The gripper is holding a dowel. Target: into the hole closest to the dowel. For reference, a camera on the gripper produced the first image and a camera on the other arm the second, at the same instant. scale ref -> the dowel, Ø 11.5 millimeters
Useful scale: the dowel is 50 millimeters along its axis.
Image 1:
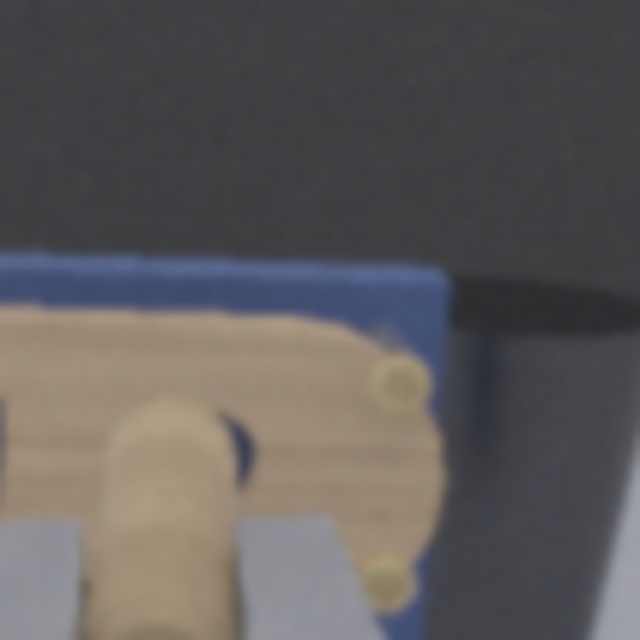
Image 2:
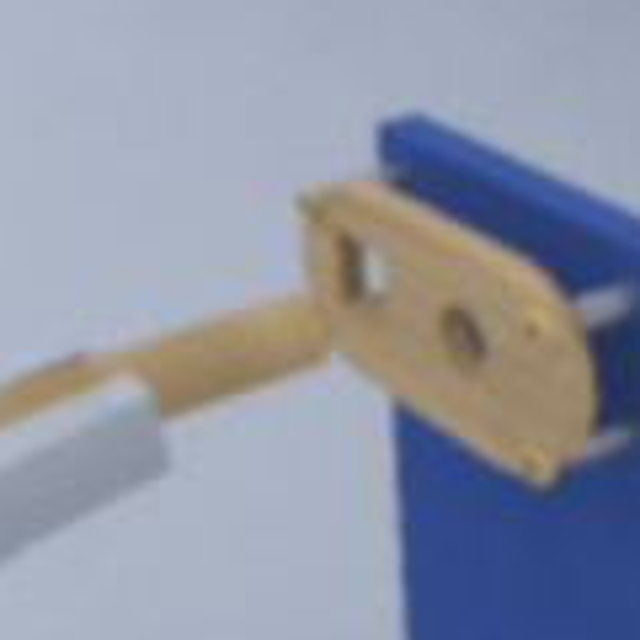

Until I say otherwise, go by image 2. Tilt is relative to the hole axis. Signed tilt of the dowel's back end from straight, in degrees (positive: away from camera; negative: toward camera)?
+3°
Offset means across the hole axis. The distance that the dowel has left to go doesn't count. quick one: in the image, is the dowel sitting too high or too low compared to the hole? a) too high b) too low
a
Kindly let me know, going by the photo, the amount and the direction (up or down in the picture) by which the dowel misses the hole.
Up, 8.9 mm
